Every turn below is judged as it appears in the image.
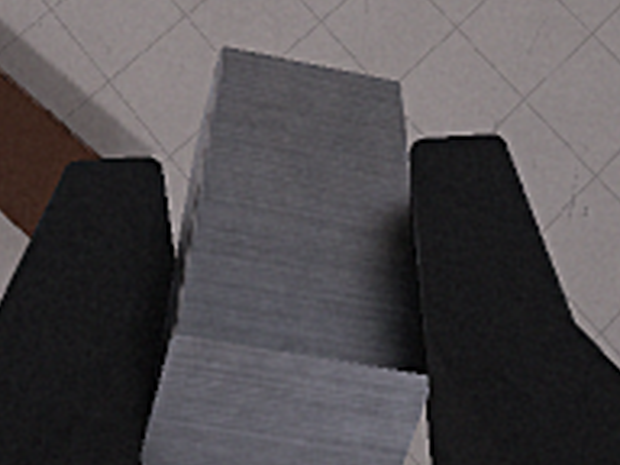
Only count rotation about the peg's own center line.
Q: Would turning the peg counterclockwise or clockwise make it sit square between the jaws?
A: counterclockwise
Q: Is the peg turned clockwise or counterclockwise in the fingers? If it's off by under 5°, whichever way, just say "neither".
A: clockwise
